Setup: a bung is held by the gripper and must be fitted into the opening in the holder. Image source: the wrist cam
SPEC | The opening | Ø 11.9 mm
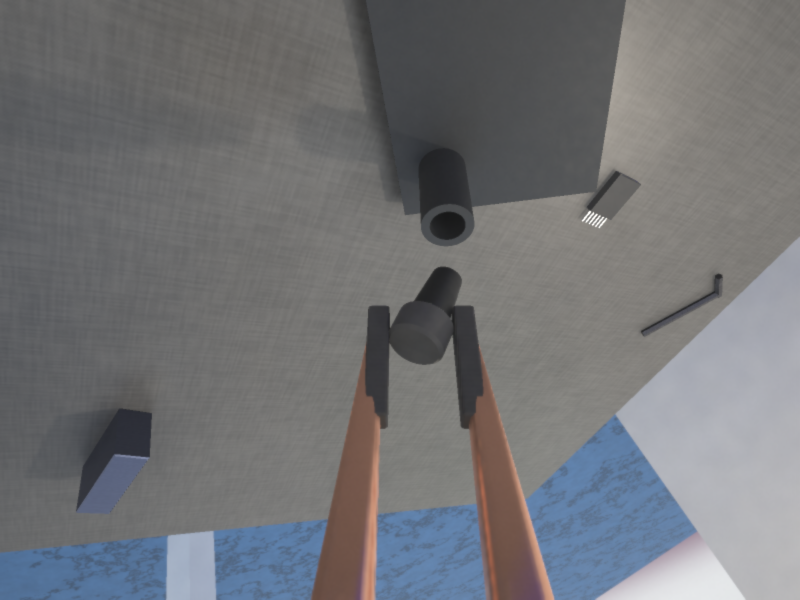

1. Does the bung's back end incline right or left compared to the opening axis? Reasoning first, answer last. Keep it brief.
Tip at (446, 278)
20 mm back along its center line: (424, 325)
If it were straight, that would be at (451, 329)
The difference has a component of 26.3 px left
At about 3.59 px/mm, that's 26.3 / 3.59 = 7.3 mm
Its back end leans asin(7.3 / 20) = 21° that way, so its tip points right
Final answer: left

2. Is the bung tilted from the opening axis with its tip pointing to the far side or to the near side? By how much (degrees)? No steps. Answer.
4° to the far side

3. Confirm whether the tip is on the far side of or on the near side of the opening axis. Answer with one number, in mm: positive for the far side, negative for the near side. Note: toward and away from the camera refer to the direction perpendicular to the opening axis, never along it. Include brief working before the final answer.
Tip at (446, 278), opening at (447, 226)
Gap along the axis ≈ 21.6 mm
Pushed straight in, it lands at (442, 232)
Its miss has a component of 6.3 px to the far side
Scale that way ≈ 2.34 px/mm
Offset = 6.3 / 2.34 = 2.7 mm
Final answer: +2.7

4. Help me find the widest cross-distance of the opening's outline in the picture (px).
36

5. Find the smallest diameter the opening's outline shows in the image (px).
28

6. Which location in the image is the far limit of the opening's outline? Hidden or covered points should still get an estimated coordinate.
(448, 239)

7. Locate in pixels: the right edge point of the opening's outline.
(465, 224)

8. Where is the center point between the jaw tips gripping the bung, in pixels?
(420, 313)

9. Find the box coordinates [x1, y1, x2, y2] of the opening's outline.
[429, 211, 465, 239]
